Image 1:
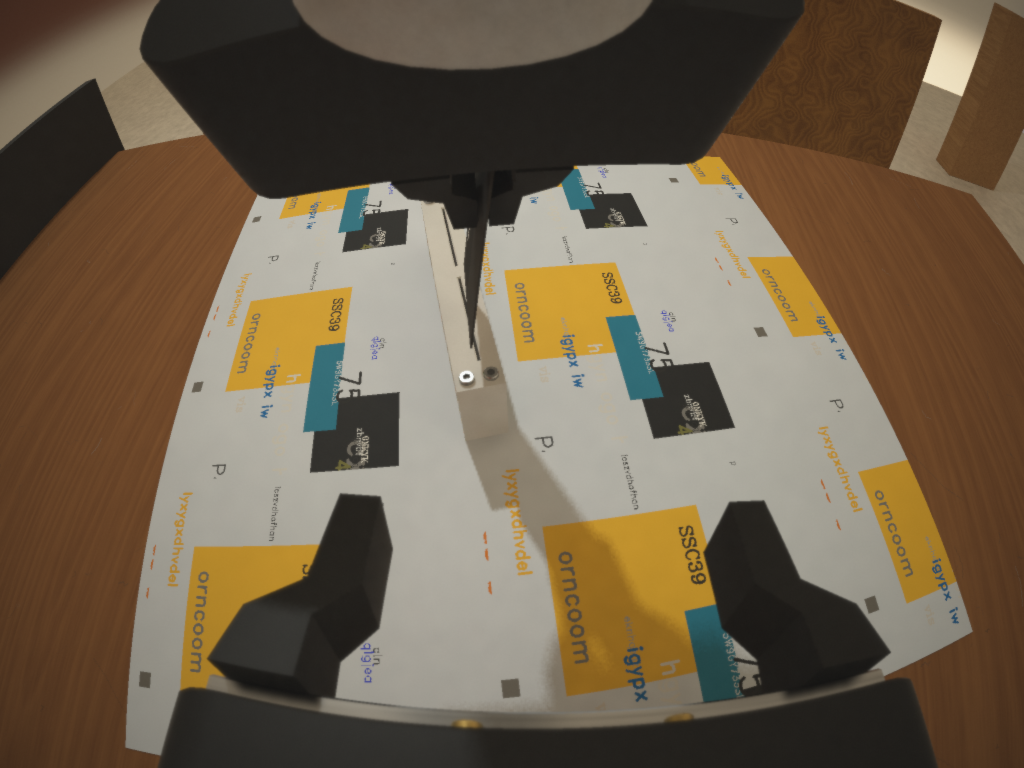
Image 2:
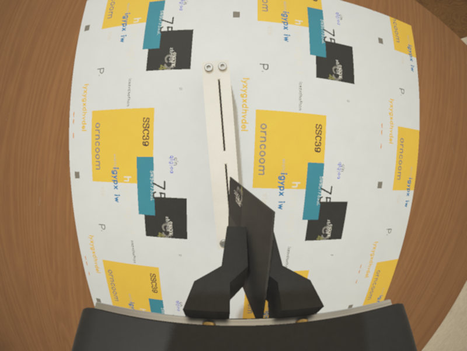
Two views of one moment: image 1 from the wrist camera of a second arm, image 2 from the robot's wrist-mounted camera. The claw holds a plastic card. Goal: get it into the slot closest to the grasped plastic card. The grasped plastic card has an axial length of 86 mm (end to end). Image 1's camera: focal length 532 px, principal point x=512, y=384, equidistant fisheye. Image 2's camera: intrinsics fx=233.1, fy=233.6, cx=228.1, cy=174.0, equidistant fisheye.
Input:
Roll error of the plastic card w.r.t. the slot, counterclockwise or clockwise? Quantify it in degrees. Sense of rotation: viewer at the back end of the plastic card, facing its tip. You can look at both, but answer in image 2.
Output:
6° clockwise
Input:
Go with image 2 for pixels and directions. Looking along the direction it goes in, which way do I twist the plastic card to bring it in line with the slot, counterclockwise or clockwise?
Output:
Twist it 6° counterclockwise.
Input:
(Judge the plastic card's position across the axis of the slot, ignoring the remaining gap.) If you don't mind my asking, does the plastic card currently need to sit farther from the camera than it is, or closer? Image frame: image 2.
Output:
closer
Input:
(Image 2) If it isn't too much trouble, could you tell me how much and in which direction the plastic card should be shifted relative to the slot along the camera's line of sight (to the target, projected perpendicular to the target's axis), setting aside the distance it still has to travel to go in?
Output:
7.0 mm toward the camera
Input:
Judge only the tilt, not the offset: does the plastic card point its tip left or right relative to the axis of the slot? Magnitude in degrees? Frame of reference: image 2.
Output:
9° left
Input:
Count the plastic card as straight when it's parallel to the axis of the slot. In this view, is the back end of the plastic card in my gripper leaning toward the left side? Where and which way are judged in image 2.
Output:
No
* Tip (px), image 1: x=467, y=302
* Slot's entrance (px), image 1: x=468, y=315
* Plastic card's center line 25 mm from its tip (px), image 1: x=472, y=256
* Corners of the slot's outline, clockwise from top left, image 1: x=458, y=279, x=460, y=278, x=480, y=357, x=477, y=358
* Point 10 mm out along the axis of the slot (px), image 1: x=466, y=299
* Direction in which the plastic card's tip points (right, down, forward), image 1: [-0.13, 0.63, 0.77]
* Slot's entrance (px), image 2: x=228, y=199
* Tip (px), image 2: x=229, y=214
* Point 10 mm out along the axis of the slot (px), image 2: x=228, y=203
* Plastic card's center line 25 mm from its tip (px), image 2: x=235, y=226
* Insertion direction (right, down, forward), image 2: [-0.01, -0.15, 0.99]
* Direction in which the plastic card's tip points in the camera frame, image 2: [-0.17, -0.13, 0.98]
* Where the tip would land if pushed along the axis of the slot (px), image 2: x=228, y=208
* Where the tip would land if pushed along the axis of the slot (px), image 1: x=470, y=326
